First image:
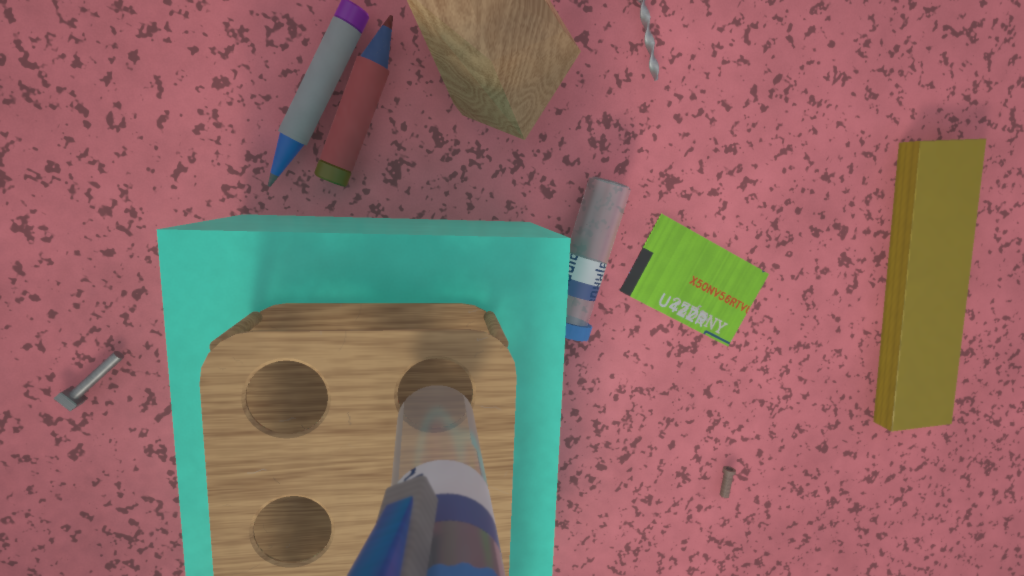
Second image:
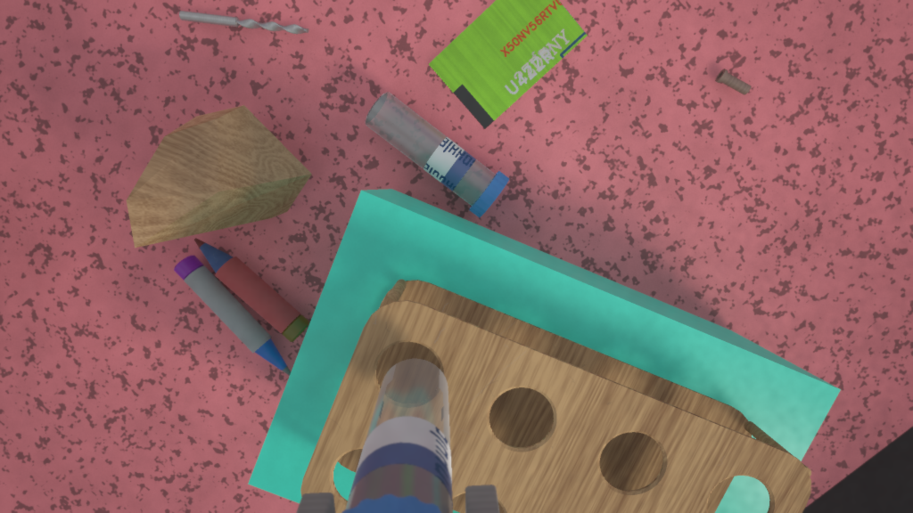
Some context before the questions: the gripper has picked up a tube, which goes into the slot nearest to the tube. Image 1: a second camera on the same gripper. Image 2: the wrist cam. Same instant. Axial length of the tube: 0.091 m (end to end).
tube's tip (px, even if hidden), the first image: [435, 419]
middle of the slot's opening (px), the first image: [435, 394]
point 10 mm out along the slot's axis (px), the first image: [435, 406]
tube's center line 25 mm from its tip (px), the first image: [438, 460]
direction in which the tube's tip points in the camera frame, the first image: [-0.17, -0.23, 0.96]
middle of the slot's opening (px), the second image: [408, 374]
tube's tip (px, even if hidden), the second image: [414, 389]
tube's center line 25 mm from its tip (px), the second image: [410, 422]
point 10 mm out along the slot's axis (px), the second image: [405, 384]
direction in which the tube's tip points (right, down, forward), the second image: [-0.04, -0.14, 0.99]
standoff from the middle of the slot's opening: 10.7 mm
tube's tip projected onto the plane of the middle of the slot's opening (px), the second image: [417, 377]
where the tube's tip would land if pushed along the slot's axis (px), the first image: [435, 405]
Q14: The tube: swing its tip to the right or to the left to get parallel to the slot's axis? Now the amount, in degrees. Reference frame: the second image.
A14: 3 degrees right
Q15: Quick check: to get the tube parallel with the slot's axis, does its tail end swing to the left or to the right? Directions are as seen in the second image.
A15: left
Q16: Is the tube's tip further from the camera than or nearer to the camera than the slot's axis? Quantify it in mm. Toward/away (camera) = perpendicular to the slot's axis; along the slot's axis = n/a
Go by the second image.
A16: 0.5 mm further
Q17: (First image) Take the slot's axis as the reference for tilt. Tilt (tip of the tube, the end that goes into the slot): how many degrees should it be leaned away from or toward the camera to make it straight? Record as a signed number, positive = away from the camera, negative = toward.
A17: 3°
